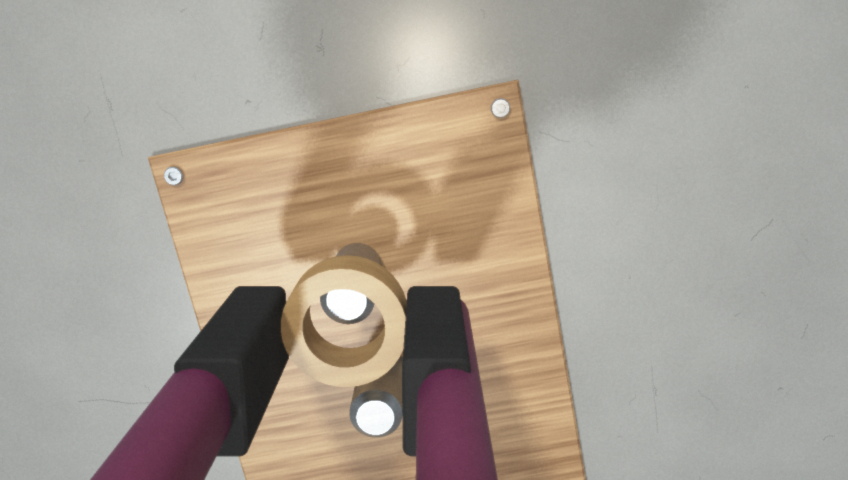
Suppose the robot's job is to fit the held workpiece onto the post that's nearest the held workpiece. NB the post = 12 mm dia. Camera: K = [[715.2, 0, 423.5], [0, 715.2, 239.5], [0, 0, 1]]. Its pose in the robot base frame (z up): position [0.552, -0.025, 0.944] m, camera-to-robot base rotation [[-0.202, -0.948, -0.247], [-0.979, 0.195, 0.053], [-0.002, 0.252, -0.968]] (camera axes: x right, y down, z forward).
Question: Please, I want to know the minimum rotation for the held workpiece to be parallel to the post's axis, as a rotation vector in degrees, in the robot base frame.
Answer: [0, 0, 0]
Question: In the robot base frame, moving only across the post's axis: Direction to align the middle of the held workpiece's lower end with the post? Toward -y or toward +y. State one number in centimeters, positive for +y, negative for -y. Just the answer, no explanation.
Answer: +0.1
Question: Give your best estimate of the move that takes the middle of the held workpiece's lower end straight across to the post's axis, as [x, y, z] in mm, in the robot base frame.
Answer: [1.3, 0.6, 0.0]
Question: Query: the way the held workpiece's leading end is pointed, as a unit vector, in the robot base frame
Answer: [0.00, 0.00, -1.00]
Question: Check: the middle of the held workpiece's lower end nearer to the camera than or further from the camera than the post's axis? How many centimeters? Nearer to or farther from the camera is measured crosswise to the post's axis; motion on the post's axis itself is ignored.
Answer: 0.1 cm further
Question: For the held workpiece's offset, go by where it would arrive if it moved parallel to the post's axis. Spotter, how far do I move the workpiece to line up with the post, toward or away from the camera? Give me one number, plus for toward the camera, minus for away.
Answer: +1 mm
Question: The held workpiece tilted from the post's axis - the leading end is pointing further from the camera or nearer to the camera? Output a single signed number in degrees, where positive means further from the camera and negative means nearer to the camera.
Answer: 0
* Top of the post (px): (346, 301)
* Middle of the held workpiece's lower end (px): (348, 311)
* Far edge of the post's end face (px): (341, 318)
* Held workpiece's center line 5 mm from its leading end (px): (346, 320)
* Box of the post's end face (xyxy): [327, 282, 365, 319]
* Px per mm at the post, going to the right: 4.7
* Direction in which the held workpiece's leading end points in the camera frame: [0.00, -0.25, 0.97]
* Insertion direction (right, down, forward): [0.00, -0.25, 0.97]
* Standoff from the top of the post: 0.3 cm
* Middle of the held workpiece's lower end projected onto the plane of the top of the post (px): (350, 306)
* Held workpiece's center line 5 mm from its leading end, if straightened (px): (346, 320)
